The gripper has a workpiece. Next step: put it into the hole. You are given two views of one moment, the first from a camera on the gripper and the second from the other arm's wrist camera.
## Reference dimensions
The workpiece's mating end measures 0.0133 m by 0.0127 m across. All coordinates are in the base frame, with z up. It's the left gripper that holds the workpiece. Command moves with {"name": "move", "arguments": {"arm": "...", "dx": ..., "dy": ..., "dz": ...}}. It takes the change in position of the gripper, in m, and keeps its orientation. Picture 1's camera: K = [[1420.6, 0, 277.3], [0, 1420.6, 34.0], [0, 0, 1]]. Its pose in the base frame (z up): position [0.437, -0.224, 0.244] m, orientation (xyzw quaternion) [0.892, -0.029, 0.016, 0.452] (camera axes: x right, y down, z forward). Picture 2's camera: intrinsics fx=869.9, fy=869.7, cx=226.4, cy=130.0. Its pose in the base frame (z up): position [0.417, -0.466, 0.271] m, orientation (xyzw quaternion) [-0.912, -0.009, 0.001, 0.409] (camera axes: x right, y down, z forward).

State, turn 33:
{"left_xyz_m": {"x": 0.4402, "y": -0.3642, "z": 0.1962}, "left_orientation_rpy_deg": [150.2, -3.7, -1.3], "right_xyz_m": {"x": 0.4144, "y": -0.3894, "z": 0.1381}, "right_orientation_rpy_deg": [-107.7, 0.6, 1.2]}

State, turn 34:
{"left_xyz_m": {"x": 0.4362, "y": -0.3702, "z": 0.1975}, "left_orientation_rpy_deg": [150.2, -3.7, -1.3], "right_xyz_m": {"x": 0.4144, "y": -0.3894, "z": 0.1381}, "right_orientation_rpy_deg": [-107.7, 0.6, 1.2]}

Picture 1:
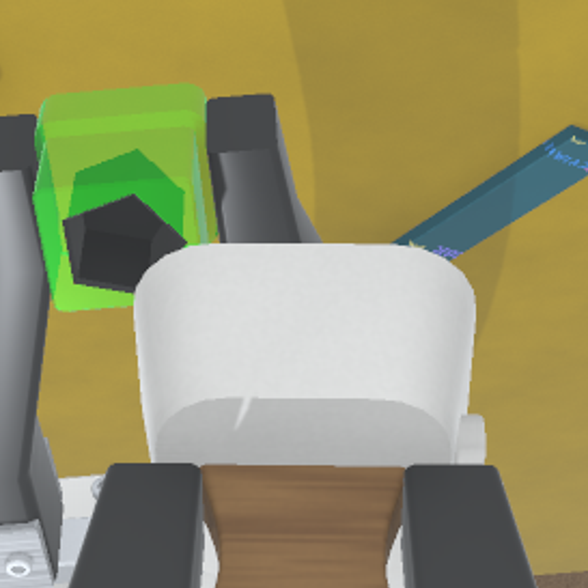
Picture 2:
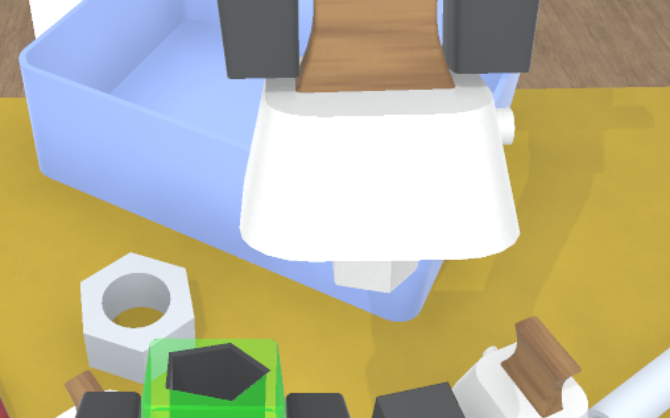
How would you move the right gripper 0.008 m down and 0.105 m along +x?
{"name": "move", "arguments": {"arm": "right", "dx": 0.1050, "dy": 0.0000, "dz": -0.0080}}
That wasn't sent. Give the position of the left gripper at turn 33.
{"x": 0.4402, "y": -0.3642, "z": 0.1962}
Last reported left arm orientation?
[150.2, -3.7, -1.3]
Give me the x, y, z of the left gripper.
{"x": 0.4362, "y": -0.3702, "z": 0.1975}
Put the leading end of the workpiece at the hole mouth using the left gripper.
{"name": "move", "arguments": {"arm": "left", "dx": -0.0235, "dy": -0.0096, "dz": -0.0125}}
